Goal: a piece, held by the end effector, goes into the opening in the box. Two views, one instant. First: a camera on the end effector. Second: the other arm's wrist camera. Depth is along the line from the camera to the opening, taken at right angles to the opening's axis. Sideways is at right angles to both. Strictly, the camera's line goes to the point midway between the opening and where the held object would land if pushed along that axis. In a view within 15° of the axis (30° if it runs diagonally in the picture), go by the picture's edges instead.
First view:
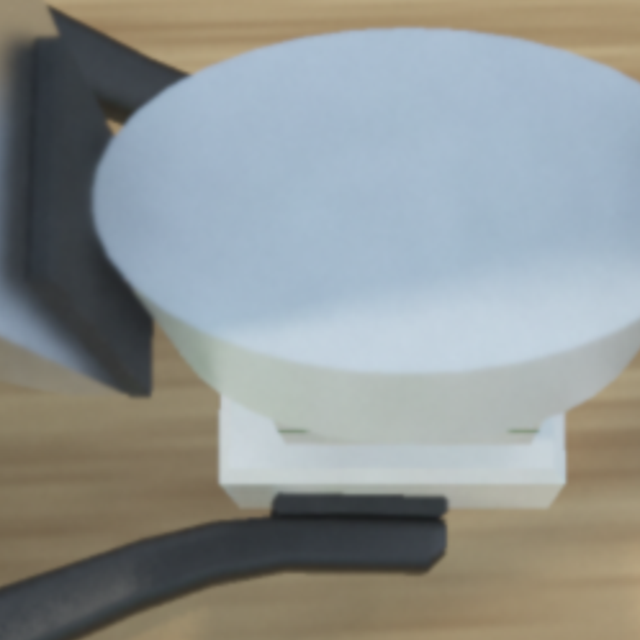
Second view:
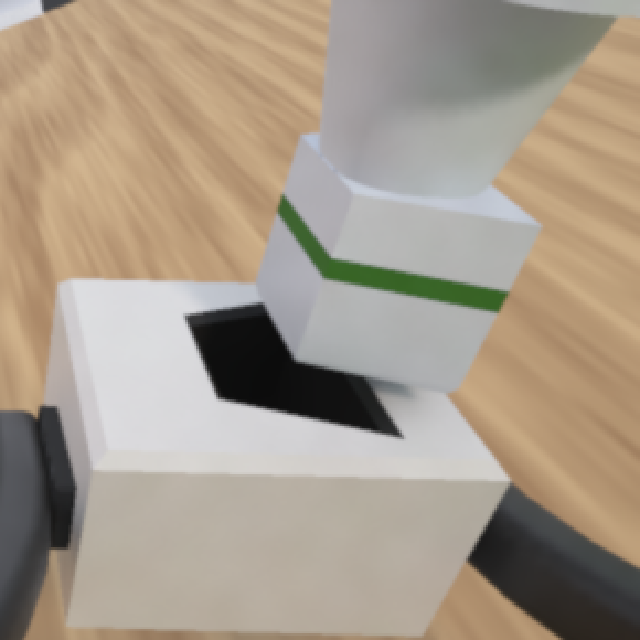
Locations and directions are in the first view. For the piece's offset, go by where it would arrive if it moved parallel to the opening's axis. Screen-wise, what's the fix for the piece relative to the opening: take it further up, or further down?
Take it further up on the screen.
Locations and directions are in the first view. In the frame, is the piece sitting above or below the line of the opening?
Below
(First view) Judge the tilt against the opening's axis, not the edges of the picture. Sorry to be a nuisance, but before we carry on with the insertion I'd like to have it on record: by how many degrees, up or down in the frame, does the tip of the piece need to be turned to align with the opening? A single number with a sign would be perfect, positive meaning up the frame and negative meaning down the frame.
-2°
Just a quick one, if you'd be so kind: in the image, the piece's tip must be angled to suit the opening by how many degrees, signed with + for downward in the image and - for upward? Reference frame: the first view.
+2°
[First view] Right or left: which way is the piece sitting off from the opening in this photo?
right
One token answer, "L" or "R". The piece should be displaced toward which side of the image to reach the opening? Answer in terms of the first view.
L
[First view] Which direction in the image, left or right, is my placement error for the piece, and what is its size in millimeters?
Right, 1.5 mm
